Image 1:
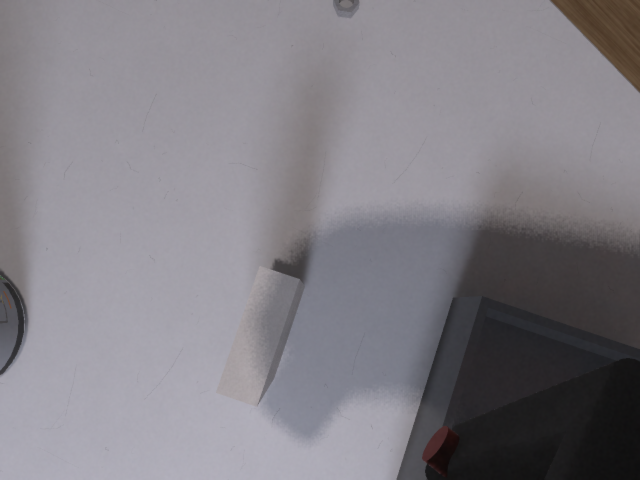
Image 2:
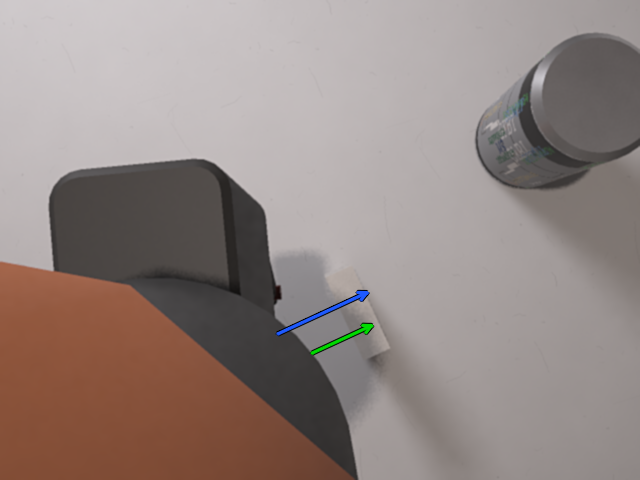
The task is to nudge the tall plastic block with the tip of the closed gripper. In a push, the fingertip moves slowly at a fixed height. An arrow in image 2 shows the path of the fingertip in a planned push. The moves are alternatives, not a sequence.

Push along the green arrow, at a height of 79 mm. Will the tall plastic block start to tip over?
Yes.

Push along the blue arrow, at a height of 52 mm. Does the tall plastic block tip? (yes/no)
yes

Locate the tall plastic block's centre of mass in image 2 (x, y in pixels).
(353, 307)
